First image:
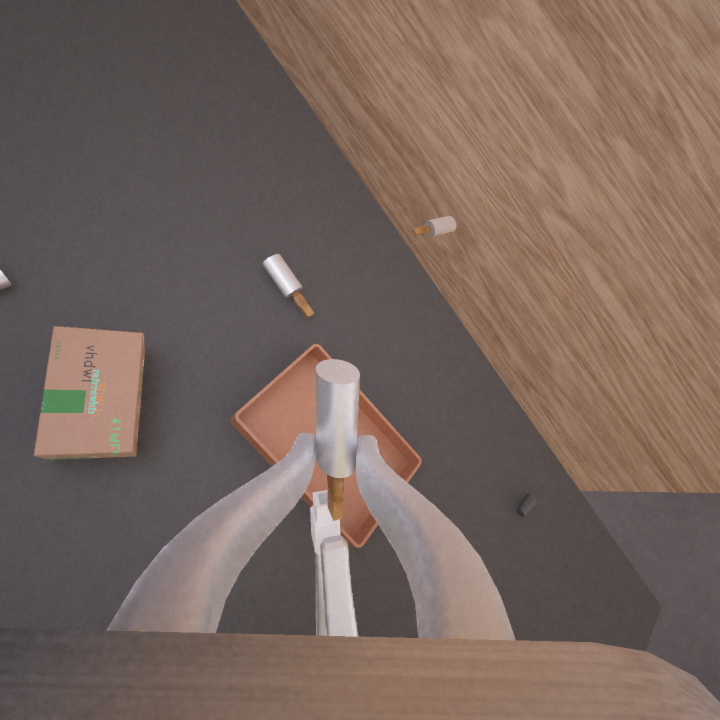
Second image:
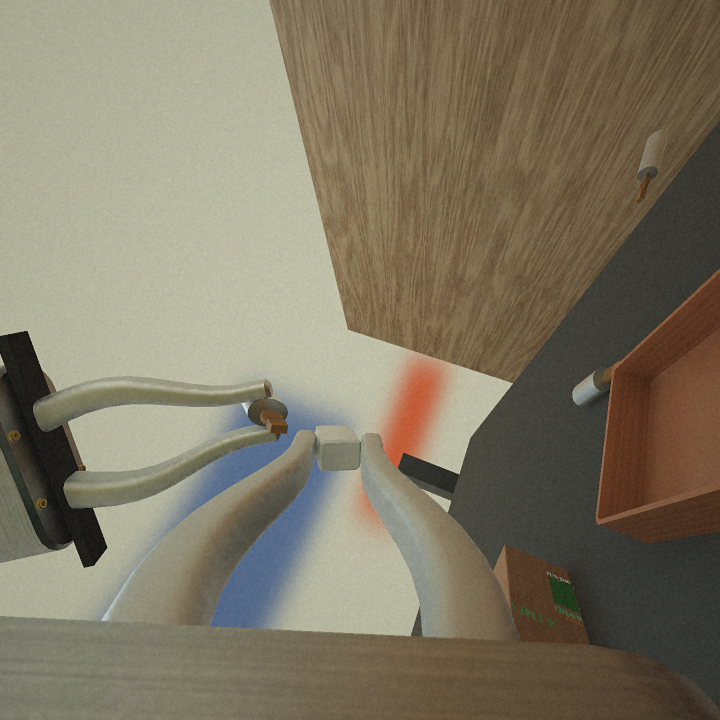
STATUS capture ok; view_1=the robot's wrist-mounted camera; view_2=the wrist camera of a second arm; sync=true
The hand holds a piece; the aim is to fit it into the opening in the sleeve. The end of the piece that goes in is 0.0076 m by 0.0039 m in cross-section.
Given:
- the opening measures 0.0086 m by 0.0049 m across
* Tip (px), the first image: (334, 513)
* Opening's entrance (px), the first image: (323, 498)
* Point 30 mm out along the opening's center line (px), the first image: (321, 438)
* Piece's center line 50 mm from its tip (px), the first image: (336, 407)
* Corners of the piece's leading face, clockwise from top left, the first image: (327, 507), (336, 505), (342, 518), (333, 521)
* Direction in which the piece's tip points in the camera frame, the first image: [-0.03, 0.92, 0.40]
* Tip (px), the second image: (279, 429)
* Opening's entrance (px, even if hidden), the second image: (330, 435)
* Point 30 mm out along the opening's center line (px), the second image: (320, 416)
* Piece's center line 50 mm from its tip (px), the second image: (260, 401)
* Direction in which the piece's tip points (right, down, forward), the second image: [0.39, 0.14, -0.91]
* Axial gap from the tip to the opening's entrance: 6.7 mm
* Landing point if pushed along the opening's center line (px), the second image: (280, 434)
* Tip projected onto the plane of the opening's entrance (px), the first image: (335, 527)

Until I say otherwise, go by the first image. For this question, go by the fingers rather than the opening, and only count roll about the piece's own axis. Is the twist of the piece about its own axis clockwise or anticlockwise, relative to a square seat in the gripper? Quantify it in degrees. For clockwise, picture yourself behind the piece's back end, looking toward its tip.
Anticlockwise, 21°

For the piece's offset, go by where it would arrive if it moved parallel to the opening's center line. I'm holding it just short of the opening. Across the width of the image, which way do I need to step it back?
To the left.

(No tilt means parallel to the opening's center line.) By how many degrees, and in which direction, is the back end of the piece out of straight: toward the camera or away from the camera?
9°, toward the camera

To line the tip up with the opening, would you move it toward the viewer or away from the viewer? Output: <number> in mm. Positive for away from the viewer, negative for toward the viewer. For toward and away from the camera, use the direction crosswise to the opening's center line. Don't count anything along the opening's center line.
+20.8

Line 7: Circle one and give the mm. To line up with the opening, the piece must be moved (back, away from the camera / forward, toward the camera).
Back, away from the camera, 20.8 mm

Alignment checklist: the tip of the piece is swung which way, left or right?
left

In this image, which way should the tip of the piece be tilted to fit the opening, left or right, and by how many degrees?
Right, 2 degrees
